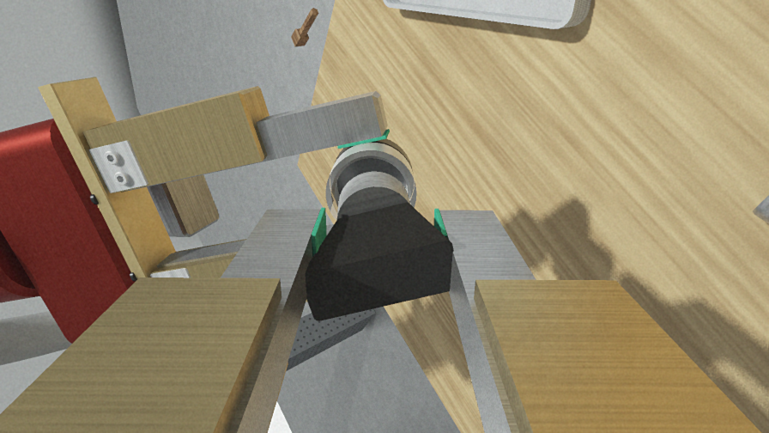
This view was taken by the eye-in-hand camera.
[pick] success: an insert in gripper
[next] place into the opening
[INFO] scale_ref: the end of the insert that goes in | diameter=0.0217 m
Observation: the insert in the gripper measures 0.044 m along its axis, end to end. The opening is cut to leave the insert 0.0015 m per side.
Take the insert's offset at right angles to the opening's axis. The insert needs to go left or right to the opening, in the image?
Left
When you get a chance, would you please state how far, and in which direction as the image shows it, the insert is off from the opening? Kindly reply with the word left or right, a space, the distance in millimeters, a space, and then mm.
right 1.1 mm
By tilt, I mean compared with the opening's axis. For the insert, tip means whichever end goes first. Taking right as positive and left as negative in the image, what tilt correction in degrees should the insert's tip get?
3°
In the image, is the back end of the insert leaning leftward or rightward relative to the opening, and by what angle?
Rightward, 3°
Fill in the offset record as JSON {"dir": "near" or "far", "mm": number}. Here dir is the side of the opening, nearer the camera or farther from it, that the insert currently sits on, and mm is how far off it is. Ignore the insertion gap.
{"dir": "near", "mm": 1.5}
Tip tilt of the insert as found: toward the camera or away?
As found, the tip is tilted 2° toward the camera.
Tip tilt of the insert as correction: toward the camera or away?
As correction, the tip should be tilted 2° away from the camera.
